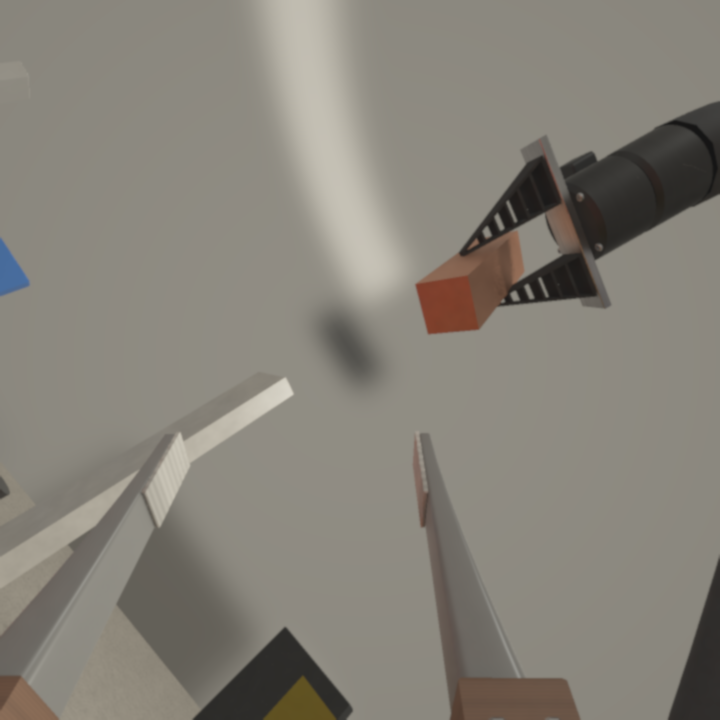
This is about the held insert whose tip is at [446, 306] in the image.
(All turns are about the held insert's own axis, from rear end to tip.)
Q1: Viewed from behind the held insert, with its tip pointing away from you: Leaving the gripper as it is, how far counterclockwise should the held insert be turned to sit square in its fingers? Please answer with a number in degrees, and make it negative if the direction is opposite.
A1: -12
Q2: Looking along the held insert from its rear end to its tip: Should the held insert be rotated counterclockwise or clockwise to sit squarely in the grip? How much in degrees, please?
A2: clockwise, 12 degrees
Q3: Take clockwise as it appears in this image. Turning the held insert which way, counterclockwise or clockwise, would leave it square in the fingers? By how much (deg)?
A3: counterclockwise, 12 degrees
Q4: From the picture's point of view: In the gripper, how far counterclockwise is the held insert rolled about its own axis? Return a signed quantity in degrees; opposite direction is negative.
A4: -12
